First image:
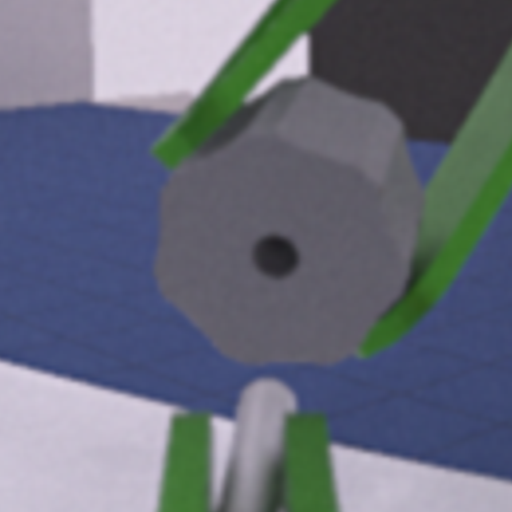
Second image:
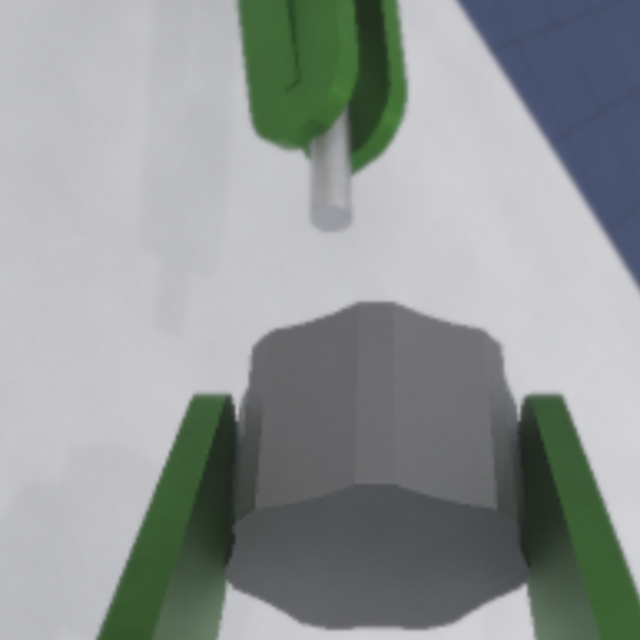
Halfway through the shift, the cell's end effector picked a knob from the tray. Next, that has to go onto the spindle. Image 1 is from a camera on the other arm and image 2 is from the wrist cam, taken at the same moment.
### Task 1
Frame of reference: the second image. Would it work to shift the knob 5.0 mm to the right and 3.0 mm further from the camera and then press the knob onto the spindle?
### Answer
Not yet. That move goes the wrong way. Tilt the knob's tail end 3° to the right and 8° further from the camera, pivoting on its leading end. Move the knob 5.0 mm to the left and 3.0 mm further from the camera. Then guide it straight on.
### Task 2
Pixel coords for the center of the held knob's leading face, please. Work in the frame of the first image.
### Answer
[275, 256]
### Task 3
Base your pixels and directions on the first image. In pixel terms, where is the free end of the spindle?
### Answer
[267, 404]
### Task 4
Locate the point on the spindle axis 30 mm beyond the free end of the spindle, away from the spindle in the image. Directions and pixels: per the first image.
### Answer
[286, 296]
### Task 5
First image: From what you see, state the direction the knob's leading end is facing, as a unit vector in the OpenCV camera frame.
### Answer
[-0.23, 0.27, -0.94]
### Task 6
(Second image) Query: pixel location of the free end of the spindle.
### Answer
[331, 219]
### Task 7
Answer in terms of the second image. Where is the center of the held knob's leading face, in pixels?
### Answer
[377, 392]
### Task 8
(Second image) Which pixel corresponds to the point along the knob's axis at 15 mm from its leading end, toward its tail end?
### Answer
[377, 498]
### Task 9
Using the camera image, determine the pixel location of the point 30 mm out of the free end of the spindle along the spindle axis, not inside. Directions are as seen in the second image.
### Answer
[336, 412]
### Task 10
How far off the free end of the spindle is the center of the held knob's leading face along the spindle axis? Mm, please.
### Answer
29.2 mm
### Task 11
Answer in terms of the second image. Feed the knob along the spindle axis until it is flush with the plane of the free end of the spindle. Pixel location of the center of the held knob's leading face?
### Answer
[367, 203]
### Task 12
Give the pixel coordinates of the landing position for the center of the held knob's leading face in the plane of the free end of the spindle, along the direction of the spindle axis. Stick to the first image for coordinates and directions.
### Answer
[254, 356]
